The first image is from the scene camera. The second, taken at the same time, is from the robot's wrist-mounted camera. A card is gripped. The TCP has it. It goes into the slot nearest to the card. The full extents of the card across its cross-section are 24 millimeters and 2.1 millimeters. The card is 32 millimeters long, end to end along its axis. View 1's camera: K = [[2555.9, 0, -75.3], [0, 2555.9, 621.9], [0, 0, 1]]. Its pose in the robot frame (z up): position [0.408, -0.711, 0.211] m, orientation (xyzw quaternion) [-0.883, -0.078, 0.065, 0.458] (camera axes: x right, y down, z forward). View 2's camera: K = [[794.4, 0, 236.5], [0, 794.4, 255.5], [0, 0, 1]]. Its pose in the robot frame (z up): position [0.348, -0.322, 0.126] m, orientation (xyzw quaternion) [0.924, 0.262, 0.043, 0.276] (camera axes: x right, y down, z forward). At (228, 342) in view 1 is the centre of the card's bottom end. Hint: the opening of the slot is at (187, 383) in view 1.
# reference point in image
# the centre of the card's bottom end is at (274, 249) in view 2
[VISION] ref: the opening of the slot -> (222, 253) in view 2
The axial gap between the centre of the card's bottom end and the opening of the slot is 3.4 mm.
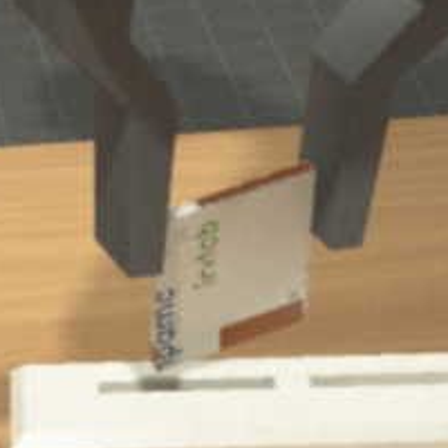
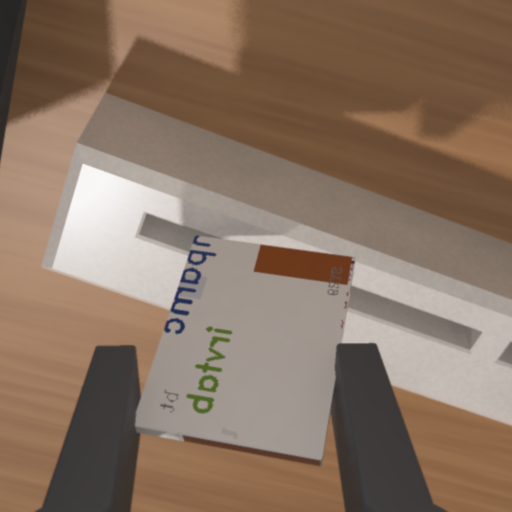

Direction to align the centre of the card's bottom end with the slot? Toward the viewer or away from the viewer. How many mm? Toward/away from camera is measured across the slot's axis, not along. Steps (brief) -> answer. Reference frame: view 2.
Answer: View 2: leading end at (274, 249), slot at (222, 253)
View 1: leading end at (228, 342), slot at (187, 383)
Let g be the gap along the axis, d the offset away from view 2's camera, and s the offset to the right in view 2
s ≈ 7.8 mm
In view 2 it looks -1.7 mm out along the axis: 0.54 g + 0.84 d - 0.05 s = -1.7
In view 1 it looks 6.0 mm out along the axis: 0.87 g - 0.46 d + 0.17 s = 6.0
Solving: g = 3.4 mm, d = -3.7 mm
Final answer: 3.7 mm away
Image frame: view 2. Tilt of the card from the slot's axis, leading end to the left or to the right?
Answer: right
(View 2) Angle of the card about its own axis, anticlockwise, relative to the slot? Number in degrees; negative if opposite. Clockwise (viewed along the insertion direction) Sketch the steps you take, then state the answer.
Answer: Across its leading end, its midline runs from (196, 238) to (355, 260)
Matched to the slot, that would run from (198, 220) to (348, 277)
So it's rolled about 21° anticlockwise
Final answer: 21
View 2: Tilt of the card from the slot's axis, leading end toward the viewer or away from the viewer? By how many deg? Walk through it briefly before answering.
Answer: Leading end at (274, 249)
30 mm back along its center line: (228, 431)
If it were straight, that would be at (267, 385)
The difference has a component of 61.2 px away from the viewer
At about 6.13 px/mm, that's 61.2 / 6.13 = 10.0 mm
Its back end leans asin(10.0 / 30) = 19° that way, so its leading end points toward the viewer
Final answer: 19° toward
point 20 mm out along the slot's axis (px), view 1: (189, 260)
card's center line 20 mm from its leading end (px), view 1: (231, 250)
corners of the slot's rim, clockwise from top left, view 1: (98, 378), (274, 373), (277, 387), (99, 392)
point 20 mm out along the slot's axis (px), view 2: (209, 333)
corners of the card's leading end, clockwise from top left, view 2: (195, 234), (355, 256), (354, 265), (196, 243)
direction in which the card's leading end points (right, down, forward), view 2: [0.22, -0.76, 0.61]
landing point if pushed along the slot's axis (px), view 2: (274, 237)
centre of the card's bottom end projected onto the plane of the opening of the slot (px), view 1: (228, 362)
